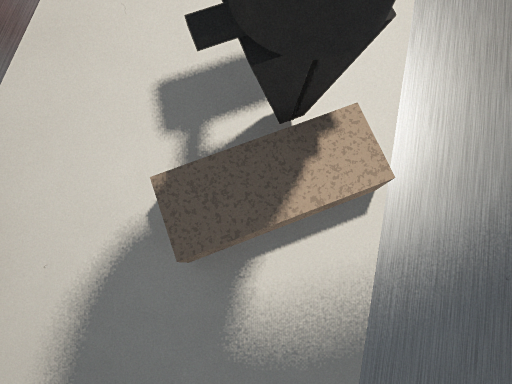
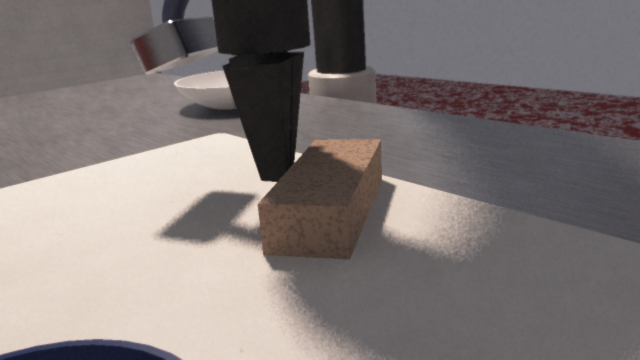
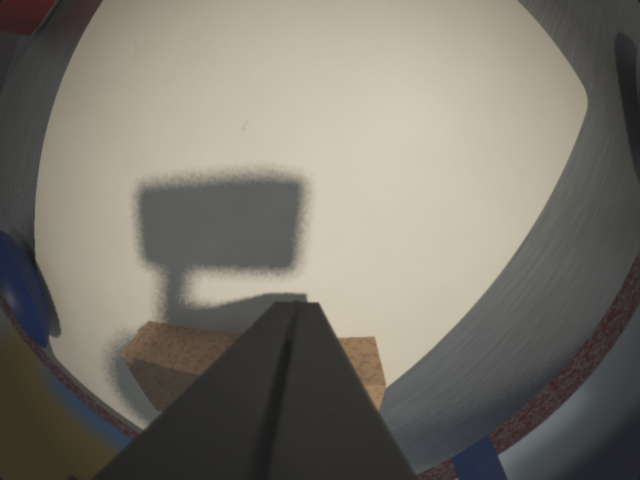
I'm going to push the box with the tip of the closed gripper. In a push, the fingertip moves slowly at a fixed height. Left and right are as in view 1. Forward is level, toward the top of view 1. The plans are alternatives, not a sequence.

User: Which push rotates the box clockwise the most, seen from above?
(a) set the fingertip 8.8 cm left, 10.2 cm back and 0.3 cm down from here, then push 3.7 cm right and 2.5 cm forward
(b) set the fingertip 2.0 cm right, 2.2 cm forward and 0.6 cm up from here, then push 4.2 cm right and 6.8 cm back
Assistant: (b)

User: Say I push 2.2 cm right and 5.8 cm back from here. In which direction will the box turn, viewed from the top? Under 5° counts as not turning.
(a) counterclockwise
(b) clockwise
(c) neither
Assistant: b

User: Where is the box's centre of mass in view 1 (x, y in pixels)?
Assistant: (271, 184)

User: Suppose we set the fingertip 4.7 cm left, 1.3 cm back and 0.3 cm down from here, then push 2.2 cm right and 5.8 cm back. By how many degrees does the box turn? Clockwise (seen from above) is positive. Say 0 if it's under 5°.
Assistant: -38

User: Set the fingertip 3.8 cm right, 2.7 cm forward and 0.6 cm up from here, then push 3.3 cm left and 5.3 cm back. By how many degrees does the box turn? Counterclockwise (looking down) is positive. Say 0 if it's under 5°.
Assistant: -12

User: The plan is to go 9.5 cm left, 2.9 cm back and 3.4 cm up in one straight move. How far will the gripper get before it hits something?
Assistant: All the way

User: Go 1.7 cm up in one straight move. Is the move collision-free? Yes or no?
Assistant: Yes

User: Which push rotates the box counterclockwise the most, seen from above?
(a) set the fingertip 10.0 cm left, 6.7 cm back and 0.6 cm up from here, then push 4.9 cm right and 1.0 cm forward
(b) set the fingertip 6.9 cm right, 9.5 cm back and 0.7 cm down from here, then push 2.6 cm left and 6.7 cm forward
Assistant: (b)

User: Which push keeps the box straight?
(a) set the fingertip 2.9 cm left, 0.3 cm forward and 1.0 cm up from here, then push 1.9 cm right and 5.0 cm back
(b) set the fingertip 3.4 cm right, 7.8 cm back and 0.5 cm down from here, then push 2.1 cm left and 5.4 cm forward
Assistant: (a)

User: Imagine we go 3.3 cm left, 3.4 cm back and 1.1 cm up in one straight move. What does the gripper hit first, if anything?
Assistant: The box

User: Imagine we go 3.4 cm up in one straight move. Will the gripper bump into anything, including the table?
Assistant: No.
